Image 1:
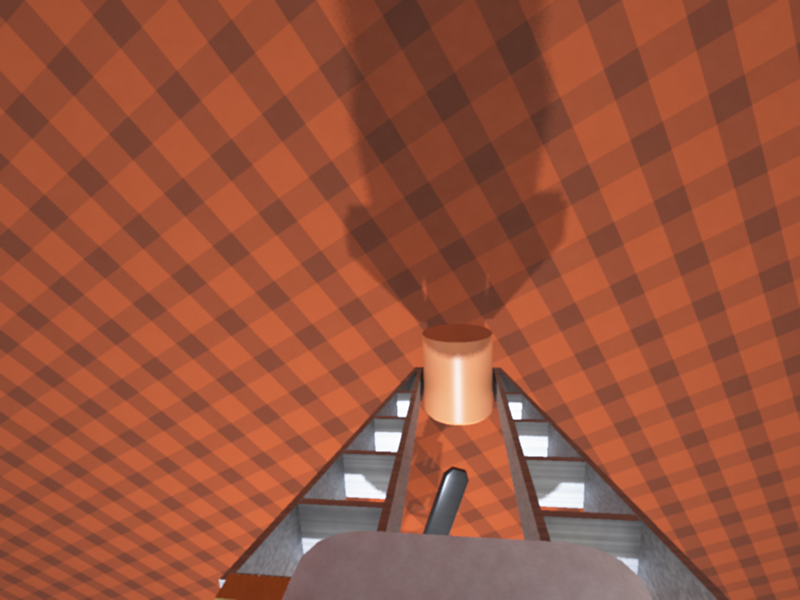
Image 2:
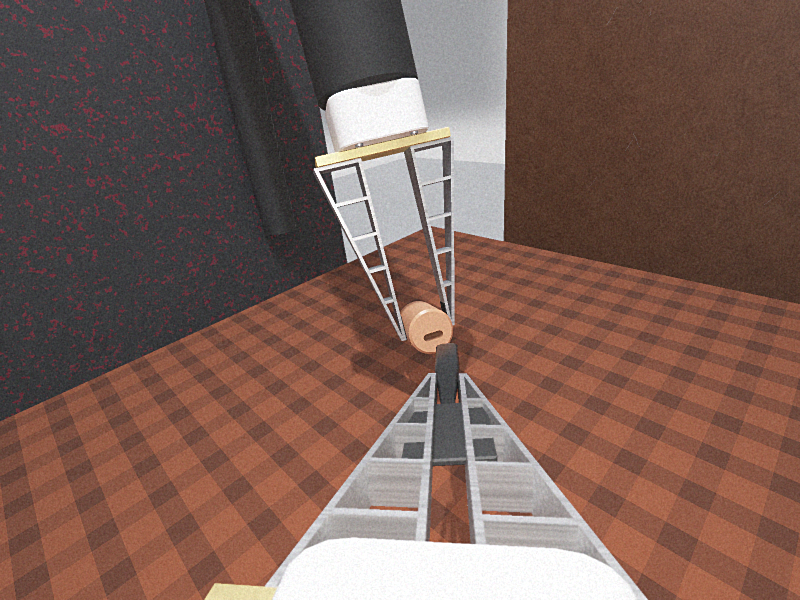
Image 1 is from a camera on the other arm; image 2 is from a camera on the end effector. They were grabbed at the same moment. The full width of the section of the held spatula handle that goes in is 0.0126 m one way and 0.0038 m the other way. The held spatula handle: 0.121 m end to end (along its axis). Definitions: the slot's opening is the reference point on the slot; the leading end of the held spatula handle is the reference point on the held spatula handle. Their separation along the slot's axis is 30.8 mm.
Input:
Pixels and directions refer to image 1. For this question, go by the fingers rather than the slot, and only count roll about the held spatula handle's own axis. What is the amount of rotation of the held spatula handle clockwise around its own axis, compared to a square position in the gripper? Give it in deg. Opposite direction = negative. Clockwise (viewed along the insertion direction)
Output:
-5
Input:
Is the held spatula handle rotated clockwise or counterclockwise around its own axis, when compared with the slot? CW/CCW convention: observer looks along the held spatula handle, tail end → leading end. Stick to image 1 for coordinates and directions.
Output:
clockwise
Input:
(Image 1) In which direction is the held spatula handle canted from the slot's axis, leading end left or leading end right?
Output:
right
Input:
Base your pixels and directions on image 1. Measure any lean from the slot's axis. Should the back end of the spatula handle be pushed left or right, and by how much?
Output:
Right, 18°
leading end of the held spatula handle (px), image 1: x=458, y=469
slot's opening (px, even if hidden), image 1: x=459, y=407
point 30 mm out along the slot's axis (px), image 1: x=459, y=465
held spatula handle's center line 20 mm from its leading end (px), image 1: x=446, y=504
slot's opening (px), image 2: x=433, y=335
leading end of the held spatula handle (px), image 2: x=446, y=345
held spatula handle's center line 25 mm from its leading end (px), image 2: x=447, y=359
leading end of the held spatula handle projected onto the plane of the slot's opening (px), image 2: x=432, y=333
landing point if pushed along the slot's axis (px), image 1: x=457, y=409
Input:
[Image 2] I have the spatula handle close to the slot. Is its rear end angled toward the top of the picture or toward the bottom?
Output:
Bottom
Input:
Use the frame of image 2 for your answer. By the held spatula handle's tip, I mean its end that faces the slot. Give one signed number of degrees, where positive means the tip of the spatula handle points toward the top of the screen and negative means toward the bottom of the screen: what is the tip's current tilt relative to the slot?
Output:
3
